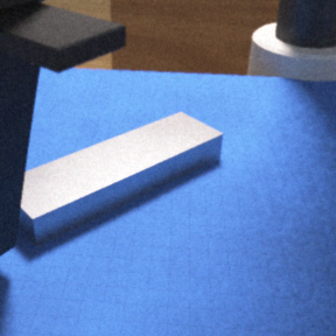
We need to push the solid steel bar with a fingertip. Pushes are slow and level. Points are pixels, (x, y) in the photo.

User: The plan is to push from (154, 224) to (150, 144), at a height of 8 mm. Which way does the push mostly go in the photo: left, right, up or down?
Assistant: up

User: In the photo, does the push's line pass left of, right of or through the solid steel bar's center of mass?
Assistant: Right of it

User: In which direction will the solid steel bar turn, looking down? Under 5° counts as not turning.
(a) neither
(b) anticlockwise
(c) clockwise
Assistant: b
